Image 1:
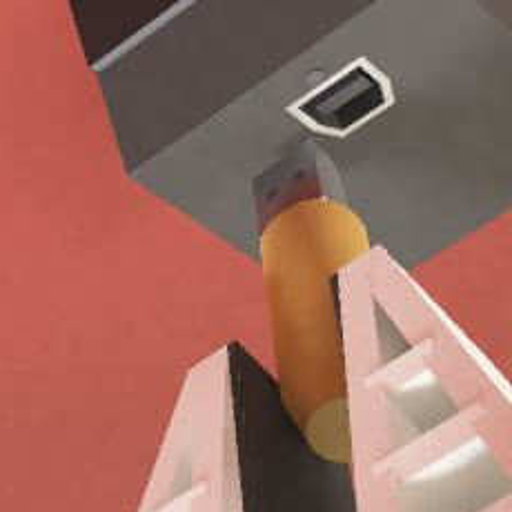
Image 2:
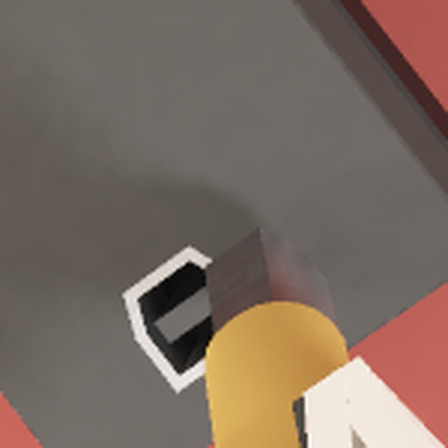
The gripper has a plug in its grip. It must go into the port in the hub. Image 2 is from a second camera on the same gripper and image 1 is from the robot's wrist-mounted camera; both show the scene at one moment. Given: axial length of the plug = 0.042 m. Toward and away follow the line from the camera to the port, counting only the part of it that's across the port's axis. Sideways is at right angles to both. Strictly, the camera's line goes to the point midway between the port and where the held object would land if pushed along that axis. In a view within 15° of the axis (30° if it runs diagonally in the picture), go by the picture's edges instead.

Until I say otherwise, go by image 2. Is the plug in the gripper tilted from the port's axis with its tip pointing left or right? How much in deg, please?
Left, 19°
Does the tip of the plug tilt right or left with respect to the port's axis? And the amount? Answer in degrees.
Left, 19°
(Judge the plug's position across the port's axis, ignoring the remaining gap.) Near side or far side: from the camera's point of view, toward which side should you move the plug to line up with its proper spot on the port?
Far side
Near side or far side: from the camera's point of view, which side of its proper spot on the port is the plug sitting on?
Near side
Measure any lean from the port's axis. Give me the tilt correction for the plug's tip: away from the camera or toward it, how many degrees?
Away from the camera, 12°
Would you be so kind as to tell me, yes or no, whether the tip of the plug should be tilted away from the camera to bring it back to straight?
Yes
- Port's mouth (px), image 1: (346, 101)
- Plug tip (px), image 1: (301, 179)
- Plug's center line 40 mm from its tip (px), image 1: (345, 416)
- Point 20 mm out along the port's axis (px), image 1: (407, 242)
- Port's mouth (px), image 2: (190, 314)
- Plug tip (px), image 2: (259, 274)
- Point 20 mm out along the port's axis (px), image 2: (153, 378)
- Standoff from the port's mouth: 5.6 mm
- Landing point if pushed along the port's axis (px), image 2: (266, 259)
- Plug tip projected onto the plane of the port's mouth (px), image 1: (286, 142)
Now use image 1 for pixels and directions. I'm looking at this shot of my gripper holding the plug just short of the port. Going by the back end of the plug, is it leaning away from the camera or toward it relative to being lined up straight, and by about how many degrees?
Toward the camera, 21°
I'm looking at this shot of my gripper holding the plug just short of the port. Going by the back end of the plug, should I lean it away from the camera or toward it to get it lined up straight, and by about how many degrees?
Away from the camera, 21°
